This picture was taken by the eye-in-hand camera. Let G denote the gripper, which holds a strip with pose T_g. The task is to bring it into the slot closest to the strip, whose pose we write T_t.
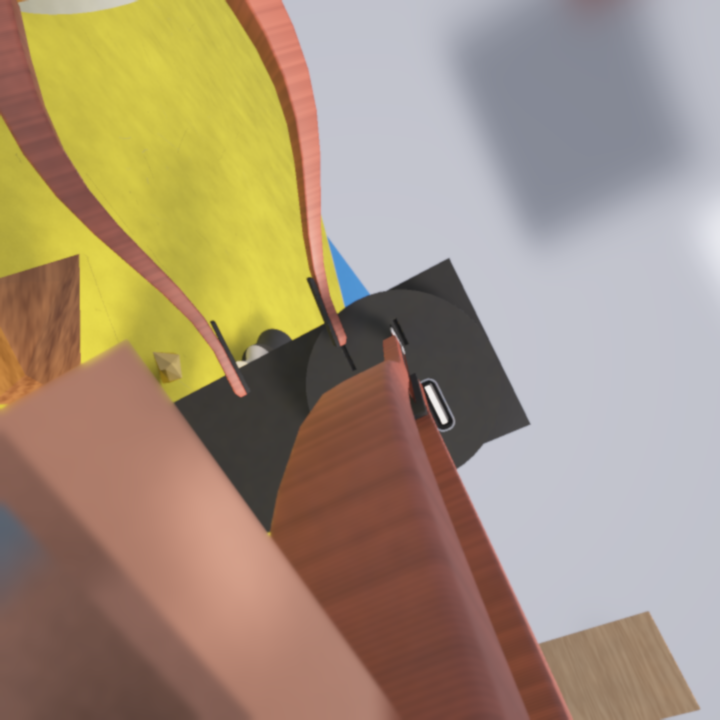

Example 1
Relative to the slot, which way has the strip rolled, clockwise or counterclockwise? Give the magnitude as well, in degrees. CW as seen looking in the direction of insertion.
Counterclockwise, 2°
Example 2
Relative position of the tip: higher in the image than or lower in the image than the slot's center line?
Lower
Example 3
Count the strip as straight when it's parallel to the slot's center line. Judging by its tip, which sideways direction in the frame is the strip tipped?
Left
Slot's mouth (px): (400,331)
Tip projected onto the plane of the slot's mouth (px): (396,334)
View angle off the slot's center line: 9°
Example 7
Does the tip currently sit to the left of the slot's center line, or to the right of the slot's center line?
Left
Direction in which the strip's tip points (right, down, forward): [0.00, -0.33, 0.95]
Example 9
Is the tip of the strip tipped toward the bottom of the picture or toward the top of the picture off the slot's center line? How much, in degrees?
Up, 13°
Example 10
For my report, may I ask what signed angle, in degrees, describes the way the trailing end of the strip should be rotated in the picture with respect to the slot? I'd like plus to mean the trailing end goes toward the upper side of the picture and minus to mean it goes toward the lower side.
+13°
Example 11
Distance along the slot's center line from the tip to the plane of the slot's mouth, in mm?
Unclear when looking along the axis: roughly 0 to 12 mm. A look from the side would help.
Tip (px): (396,335)
